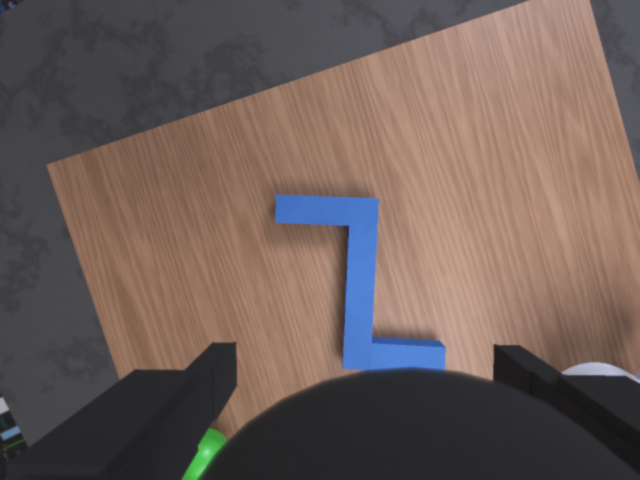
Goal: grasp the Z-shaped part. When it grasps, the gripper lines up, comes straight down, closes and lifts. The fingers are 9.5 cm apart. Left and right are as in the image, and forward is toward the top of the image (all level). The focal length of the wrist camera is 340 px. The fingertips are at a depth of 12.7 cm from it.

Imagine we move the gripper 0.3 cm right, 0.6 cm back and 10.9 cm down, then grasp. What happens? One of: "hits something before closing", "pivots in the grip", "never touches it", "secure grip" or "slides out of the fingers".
secure grip

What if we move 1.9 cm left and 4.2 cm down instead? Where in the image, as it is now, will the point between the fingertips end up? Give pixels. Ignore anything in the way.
(318, 328)

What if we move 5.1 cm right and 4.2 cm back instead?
(500, 477)

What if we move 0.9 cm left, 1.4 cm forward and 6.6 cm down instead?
(336, 291)

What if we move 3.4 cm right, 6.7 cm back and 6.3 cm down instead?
(412, 436)

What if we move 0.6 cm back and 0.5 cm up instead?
(363, 388)

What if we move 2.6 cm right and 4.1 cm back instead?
(432, 474)

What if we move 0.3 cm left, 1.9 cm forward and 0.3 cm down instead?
(355, 311)

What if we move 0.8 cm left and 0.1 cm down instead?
(341, 364)
